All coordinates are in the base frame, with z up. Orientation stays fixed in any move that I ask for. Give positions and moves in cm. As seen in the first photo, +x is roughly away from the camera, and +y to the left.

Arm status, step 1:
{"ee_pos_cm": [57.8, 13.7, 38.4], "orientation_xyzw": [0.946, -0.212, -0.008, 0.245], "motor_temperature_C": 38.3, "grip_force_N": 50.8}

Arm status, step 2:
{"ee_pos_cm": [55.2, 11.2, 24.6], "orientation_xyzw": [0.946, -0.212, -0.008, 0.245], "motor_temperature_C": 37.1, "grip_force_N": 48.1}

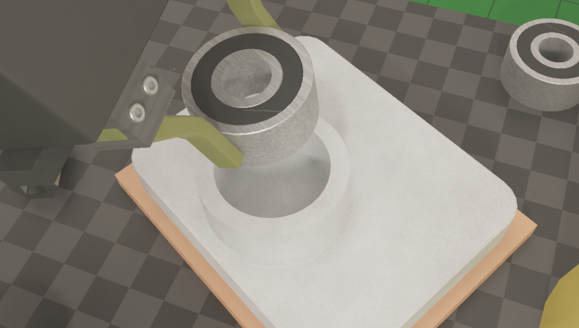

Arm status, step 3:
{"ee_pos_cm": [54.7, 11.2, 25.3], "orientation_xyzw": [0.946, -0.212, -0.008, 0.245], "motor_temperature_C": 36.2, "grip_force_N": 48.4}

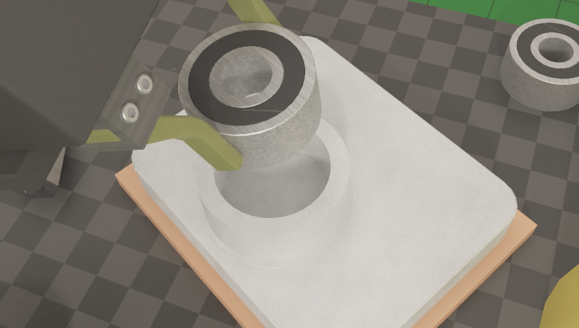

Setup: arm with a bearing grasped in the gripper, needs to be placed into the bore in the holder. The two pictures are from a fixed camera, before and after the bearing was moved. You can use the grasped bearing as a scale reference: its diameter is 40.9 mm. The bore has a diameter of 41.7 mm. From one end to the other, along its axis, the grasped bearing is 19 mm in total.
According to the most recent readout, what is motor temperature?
36.2 C

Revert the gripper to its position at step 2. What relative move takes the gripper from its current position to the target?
[0.5, 0.0, -0.7]

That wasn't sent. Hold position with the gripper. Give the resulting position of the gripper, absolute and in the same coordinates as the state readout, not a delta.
[54.7, 11.2, 25.3]
